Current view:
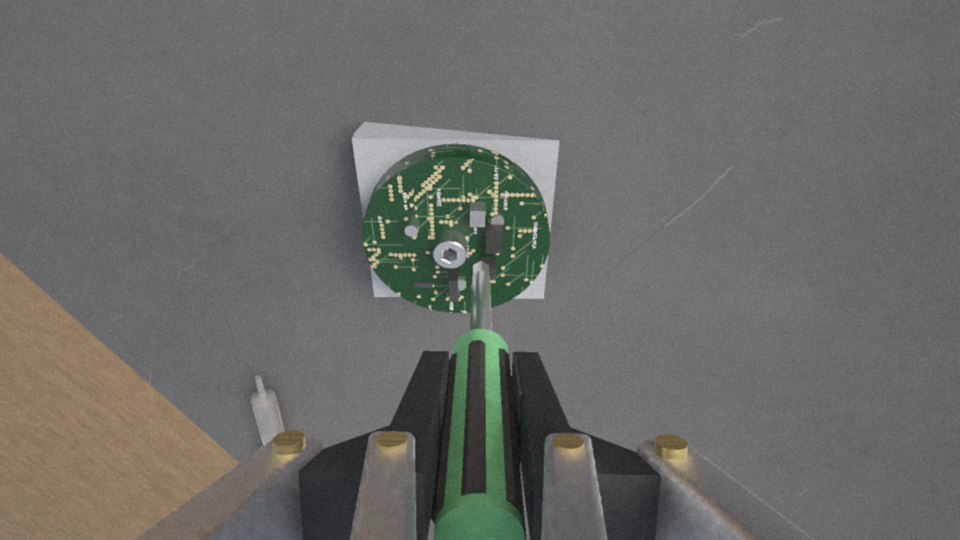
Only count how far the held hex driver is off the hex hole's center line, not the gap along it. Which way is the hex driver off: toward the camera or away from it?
Toward the camera, 5 mm.
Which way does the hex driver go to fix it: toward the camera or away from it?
Away from the camera, 5 mm.
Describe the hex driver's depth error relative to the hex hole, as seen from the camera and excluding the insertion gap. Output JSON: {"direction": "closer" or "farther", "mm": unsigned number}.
{"direction": "closer", "mm": 5}
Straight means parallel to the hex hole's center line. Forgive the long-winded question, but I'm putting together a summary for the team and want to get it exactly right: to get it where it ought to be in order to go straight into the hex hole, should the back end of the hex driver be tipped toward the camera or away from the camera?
Away
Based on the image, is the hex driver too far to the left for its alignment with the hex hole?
No
